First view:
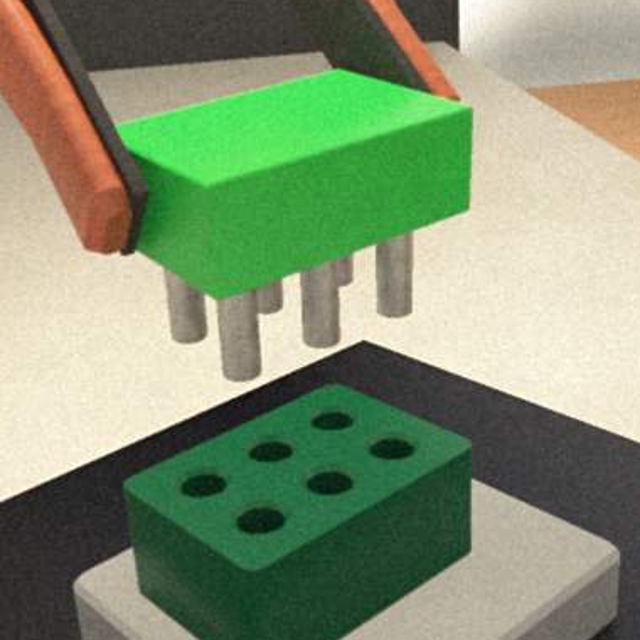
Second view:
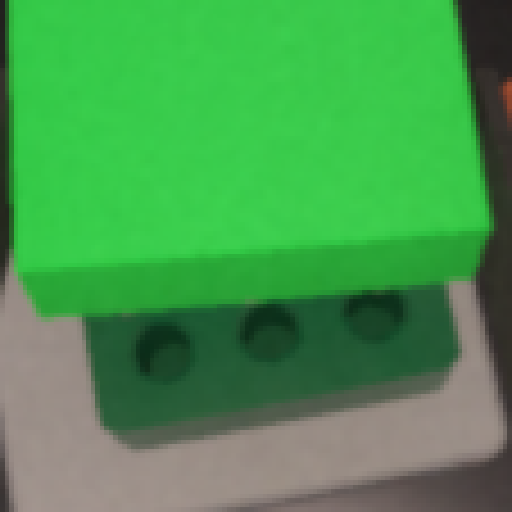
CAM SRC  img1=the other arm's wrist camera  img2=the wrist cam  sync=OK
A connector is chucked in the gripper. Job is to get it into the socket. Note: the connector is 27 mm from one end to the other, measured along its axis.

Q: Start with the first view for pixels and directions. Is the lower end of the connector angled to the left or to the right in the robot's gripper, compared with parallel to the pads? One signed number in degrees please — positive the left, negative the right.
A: +1

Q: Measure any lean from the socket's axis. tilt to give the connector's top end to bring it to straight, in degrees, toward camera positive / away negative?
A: -5°

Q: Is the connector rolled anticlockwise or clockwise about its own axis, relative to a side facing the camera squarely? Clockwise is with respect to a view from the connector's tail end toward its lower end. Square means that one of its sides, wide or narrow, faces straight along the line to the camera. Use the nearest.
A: Anticlockwise

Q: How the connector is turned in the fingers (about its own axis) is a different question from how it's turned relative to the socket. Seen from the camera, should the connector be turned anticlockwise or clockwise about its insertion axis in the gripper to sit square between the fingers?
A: Clockwise

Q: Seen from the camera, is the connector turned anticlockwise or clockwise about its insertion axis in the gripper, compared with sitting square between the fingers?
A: Anticlockwise

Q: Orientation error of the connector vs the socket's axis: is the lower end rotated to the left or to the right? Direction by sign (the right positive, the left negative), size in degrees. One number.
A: -1

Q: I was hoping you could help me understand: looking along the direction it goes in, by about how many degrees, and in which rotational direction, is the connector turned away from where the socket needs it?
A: 5° clockwise

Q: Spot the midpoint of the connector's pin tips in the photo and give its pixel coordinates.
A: (293,322)

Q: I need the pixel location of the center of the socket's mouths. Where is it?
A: (299,463)

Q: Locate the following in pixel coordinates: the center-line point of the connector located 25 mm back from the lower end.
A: (283,136)

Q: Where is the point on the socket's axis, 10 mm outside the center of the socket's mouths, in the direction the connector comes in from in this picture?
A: (294,398)

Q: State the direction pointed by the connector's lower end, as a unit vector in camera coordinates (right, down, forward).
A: [0.06, 0.89, 0.45]

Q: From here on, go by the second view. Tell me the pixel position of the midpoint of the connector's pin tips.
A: (247,222)

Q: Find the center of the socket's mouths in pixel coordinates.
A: (258,277)

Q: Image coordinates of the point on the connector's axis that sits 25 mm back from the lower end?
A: (240,114)

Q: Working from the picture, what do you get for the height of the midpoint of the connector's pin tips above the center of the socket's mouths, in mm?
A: 21.1 mm

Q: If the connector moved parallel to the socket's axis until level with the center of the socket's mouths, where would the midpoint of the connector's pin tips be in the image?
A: (256,272)

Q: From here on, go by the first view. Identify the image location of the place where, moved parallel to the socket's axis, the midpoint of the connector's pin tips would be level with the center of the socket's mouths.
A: (303,464)
